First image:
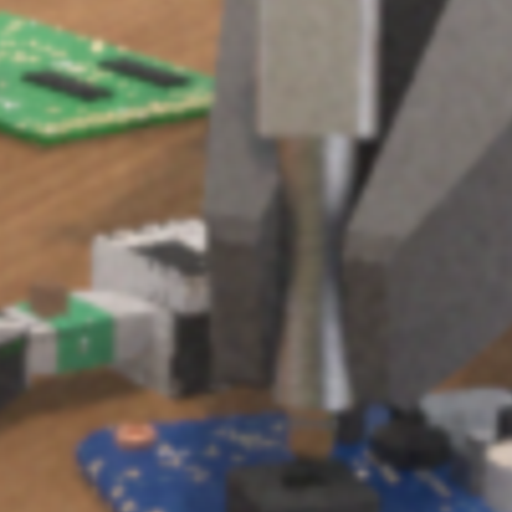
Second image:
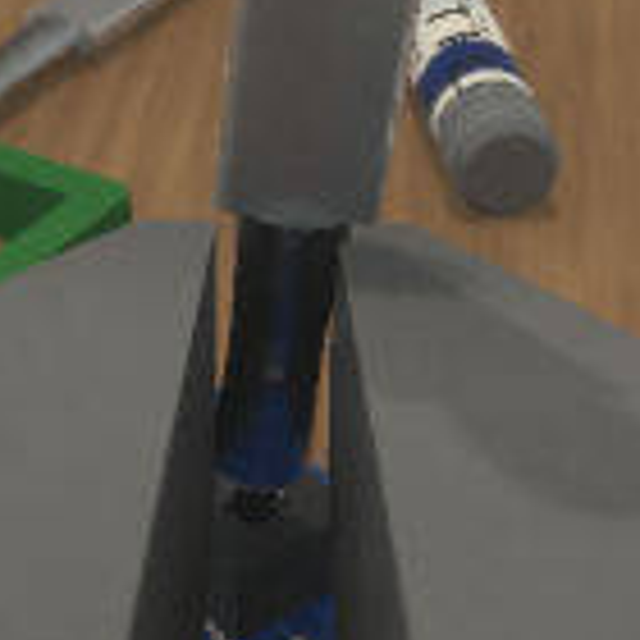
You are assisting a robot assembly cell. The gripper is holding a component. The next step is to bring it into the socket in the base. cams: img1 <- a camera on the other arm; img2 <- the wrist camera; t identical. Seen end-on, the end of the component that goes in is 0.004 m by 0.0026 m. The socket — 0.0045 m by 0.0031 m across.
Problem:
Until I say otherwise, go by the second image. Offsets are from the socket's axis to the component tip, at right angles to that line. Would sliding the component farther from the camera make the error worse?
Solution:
No
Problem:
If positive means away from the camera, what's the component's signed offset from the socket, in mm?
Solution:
-2 mm
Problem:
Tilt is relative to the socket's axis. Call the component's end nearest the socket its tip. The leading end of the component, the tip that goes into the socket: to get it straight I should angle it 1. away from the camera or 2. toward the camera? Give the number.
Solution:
2
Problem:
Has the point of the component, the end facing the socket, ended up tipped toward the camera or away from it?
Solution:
Away from it
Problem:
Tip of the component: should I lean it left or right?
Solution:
Right.
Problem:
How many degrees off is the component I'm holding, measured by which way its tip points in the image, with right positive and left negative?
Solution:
-5.2°
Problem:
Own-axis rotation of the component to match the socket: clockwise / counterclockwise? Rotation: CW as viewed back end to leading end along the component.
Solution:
Counterclockwise
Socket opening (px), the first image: (303, 480)
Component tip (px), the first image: (314, 465)
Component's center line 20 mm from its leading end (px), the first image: (315, 230)
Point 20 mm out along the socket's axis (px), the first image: (315, 253)
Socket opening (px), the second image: (258, 503)
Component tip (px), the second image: (251, 510)
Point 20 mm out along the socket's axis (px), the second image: (260, 262)
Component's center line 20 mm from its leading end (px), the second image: (282, 299)
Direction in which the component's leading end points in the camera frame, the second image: [-0.12, 0.75, 0.65]
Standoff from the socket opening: 1 mm
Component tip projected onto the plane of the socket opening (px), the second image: (251, 519)
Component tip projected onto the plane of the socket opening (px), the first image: (313, 474)
